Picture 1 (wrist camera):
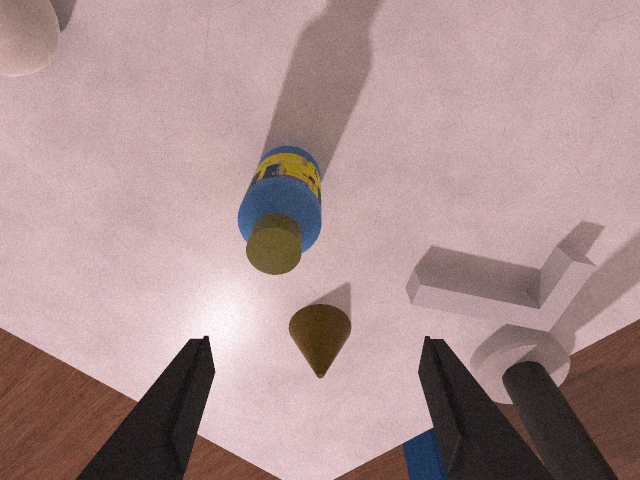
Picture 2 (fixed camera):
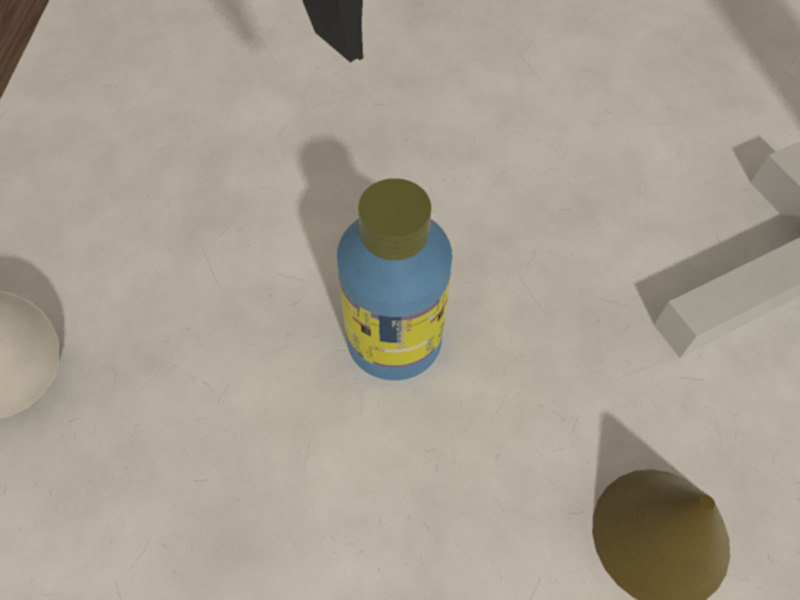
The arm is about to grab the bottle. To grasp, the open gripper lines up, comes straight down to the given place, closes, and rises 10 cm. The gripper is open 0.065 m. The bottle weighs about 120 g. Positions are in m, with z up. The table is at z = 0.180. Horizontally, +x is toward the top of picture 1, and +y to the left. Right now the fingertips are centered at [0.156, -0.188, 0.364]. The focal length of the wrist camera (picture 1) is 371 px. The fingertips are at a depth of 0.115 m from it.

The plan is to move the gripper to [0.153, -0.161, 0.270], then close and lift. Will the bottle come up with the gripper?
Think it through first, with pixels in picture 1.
Open fingertips: [207, 223] and [328, 224]
Their height above the table: 0.090 m
Way in: clear.
The fingers overlap it by 0.018 m from their tips.
Width at the pads: 0.028 m
Once gripped, the pads press on it head-on.
Weight: about 120 g
Center of mass: [283, 202], 0.006 m horizontally from the middle of where it's gripped
The pads can hold that.
Answer: Yes.
